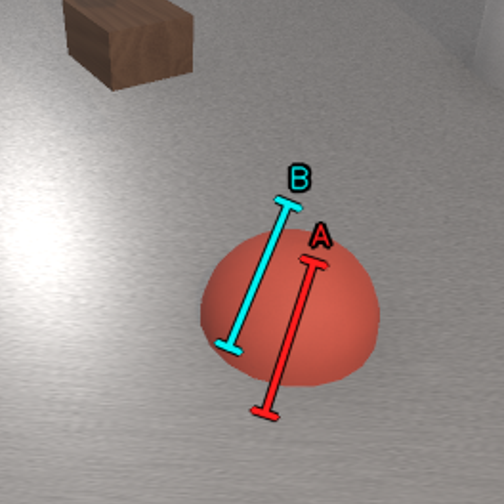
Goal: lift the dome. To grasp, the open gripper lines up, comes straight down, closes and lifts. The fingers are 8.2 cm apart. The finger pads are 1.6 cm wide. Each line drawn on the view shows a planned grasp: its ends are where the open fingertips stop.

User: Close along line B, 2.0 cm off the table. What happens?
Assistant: It slips out of the fingers as they lift.
